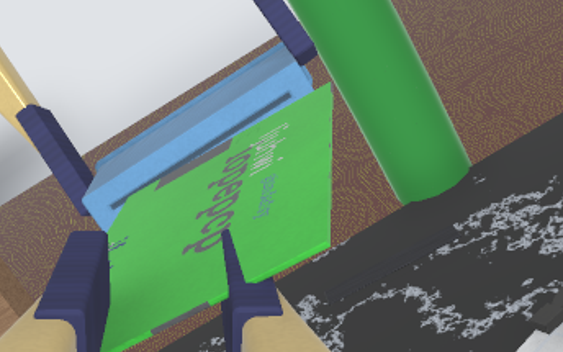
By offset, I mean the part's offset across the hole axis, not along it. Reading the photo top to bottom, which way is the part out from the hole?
Toward the top

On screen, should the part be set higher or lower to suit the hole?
lower

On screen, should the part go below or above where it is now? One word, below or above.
below

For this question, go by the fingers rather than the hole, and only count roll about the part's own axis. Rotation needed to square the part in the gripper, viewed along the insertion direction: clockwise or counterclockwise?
Clockwise

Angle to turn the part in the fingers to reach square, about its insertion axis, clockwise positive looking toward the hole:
+32°

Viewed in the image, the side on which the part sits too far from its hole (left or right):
Right

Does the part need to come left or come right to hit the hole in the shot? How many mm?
Left, 7 mm

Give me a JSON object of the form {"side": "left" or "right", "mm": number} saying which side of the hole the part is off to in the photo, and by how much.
{"side": "right", "mm": 7}

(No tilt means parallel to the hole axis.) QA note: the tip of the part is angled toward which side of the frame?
Right

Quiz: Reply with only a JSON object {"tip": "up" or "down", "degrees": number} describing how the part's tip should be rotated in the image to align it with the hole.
{"tip": "down", "degrees": 5}
